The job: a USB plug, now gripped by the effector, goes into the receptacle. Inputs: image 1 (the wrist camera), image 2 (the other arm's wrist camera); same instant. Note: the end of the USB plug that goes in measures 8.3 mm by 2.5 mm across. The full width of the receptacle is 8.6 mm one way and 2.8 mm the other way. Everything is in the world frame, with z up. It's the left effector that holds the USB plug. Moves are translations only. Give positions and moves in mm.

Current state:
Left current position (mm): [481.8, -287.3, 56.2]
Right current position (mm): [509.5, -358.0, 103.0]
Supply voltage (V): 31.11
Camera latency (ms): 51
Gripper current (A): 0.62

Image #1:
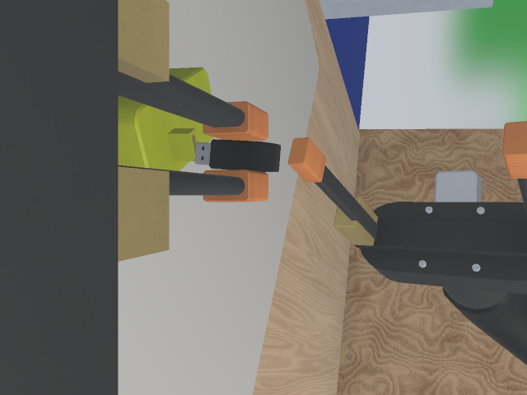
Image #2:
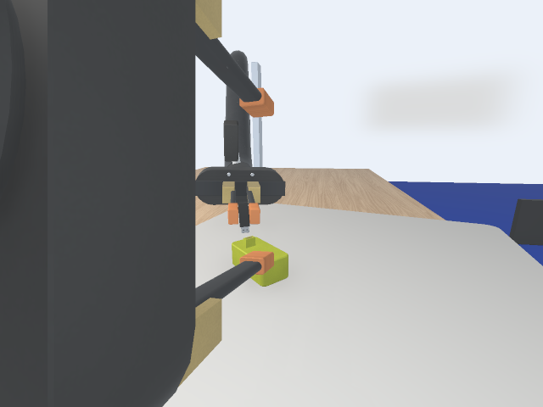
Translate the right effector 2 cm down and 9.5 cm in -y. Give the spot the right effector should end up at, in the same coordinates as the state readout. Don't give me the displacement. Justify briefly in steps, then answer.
Now at [509.5, -358.0, 103.0]
Move by [0.0, -95.0, -20.0]
x: 509.5 + 0.0 = 509.5
y: -358.0 - 95.0 = -453.0
z: 103.0 - 20.0 = 83.0
Answer: [509.5, -453.0, 83.0]
